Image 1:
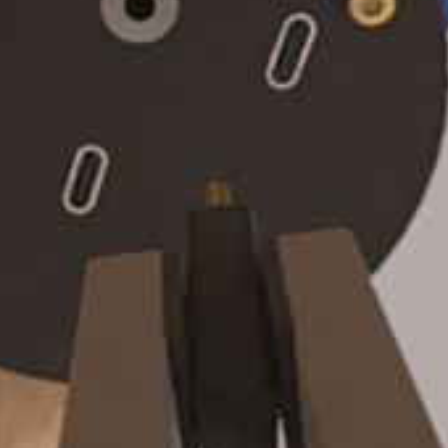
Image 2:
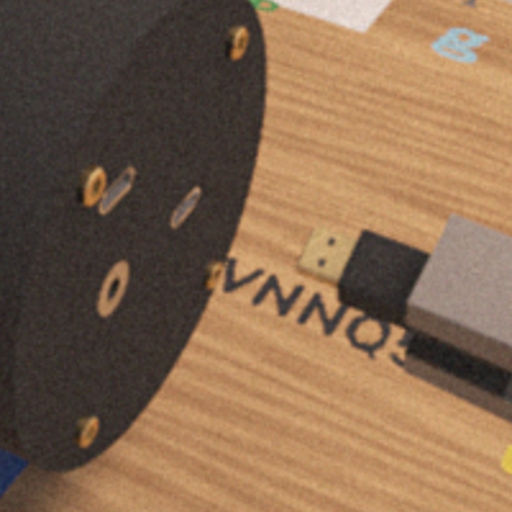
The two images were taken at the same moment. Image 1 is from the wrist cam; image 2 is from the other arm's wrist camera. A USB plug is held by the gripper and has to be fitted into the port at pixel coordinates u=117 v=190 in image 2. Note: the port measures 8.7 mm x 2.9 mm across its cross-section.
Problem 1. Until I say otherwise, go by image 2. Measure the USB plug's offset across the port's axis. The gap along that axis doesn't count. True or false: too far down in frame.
False
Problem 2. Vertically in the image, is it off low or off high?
High
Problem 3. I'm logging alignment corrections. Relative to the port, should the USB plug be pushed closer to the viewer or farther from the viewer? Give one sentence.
It should be pushed closer to the viewer.
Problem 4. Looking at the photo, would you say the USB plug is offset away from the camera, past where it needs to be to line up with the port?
Yes
